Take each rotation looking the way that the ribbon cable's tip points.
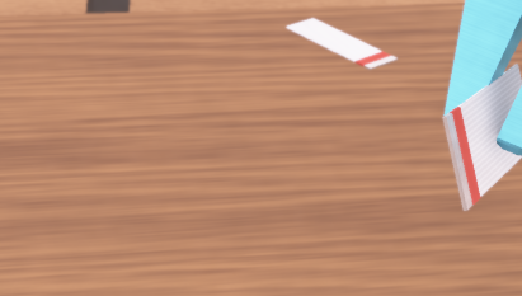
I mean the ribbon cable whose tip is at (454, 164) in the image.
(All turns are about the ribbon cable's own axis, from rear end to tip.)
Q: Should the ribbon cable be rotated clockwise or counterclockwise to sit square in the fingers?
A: Counterclockwise
